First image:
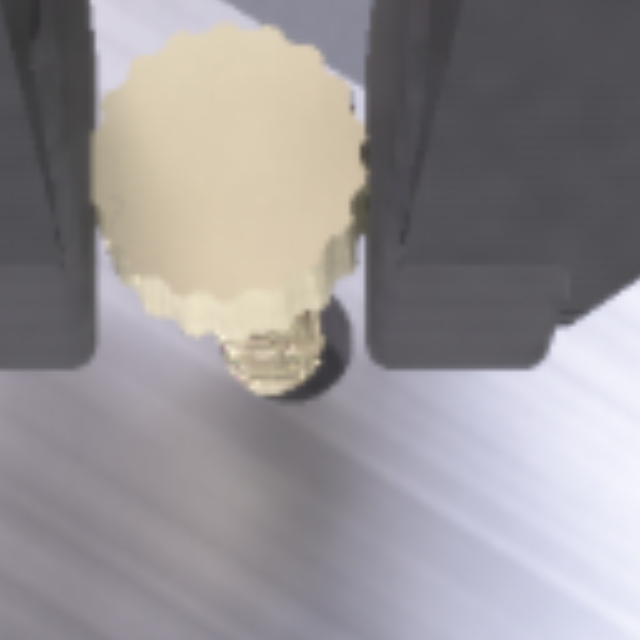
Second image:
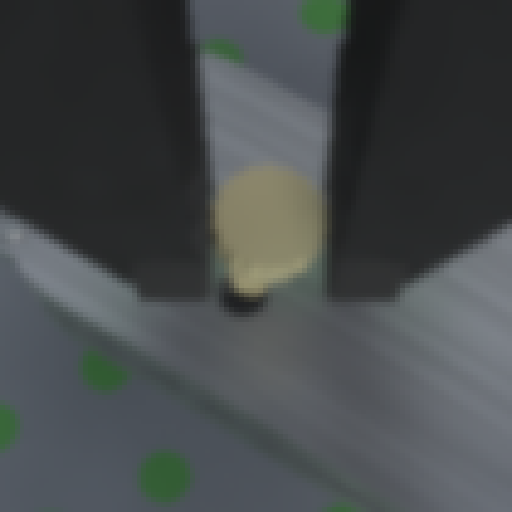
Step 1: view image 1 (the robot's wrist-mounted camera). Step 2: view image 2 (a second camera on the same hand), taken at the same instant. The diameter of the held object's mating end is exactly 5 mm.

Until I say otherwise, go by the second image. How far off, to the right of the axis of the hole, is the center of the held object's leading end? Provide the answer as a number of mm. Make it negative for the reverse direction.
1.0
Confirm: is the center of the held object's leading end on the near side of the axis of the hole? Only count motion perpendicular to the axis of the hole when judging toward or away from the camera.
no
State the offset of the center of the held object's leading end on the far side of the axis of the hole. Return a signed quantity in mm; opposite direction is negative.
1.1
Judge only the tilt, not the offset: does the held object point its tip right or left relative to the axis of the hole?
left
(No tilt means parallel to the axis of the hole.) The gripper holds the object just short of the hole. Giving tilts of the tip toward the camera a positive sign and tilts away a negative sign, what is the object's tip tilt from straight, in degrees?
-2°
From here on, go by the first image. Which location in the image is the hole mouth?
(291, 340)
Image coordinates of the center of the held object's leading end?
(272, 346)
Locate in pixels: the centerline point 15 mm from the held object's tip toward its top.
(240, 220)
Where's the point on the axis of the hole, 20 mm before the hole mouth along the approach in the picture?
(300, 183)
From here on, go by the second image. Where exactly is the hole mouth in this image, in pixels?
(243, 292)
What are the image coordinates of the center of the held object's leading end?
(250, 275)
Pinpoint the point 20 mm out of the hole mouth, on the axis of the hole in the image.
(239, 232)
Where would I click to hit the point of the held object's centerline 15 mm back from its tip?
(264, 235)
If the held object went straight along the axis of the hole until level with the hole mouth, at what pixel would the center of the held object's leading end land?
(251, 283)
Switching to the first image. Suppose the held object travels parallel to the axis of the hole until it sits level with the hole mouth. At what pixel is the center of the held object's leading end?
(271, 363)
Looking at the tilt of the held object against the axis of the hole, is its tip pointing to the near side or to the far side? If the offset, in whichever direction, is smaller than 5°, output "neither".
neither
